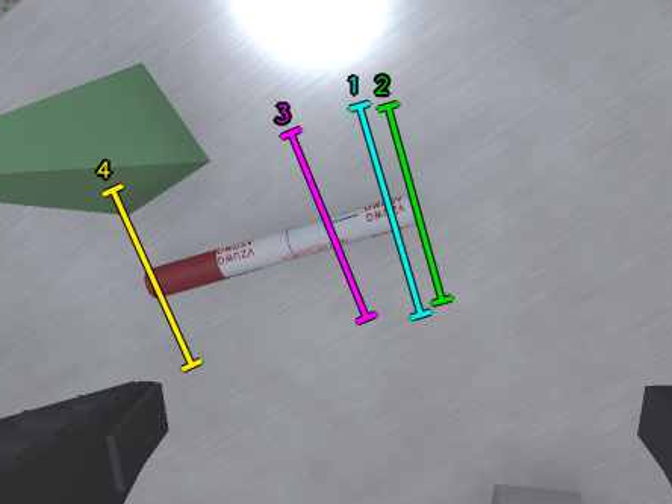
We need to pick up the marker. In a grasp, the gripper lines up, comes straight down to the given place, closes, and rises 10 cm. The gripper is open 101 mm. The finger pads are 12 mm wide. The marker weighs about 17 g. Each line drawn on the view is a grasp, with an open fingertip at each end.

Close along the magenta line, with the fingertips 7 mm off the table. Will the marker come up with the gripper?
Yes
